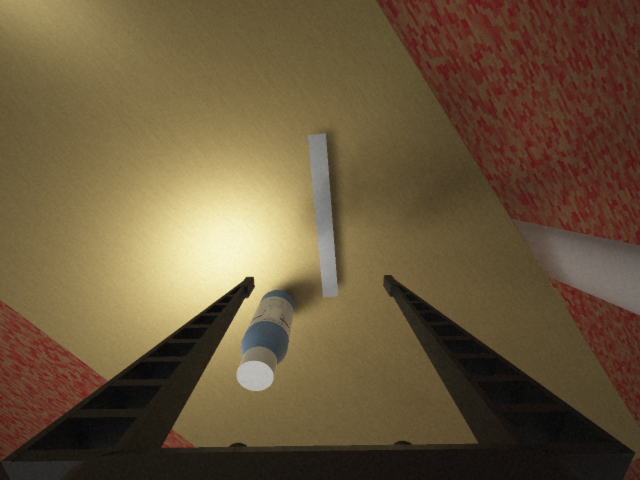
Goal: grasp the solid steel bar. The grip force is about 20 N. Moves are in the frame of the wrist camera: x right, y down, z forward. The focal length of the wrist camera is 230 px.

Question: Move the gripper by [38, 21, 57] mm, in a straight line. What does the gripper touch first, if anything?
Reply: Nothing
